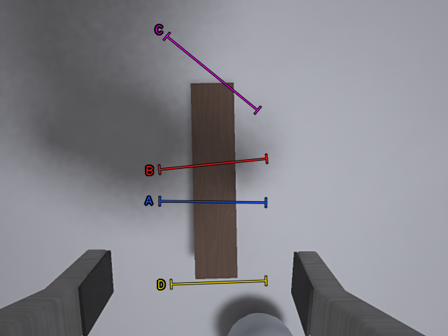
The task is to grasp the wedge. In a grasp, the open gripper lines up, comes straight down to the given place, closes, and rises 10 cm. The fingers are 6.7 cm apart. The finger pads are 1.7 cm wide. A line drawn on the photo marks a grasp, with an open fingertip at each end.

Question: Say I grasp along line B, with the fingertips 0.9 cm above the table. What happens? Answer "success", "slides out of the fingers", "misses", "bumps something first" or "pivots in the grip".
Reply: success
